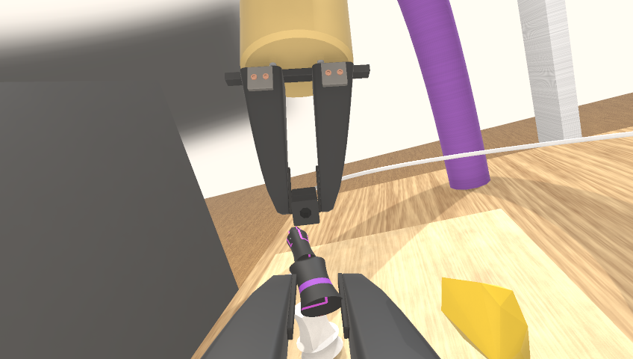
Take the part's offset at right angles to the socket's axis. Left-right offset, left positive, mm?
6.7 mm

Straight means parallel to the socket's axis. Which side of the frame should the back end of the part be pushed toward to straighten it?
Left

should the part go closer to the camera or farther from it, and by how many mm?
farther from the camera, 7.6 mm

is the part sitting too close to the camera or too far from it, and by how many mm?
too close to the camera, 7.6 mm

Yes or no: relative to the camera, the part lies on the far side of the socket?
No

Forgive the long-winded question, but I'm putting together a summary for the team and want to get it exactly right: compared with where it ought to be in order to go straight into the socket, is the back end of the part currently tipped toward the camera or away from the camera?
Toward
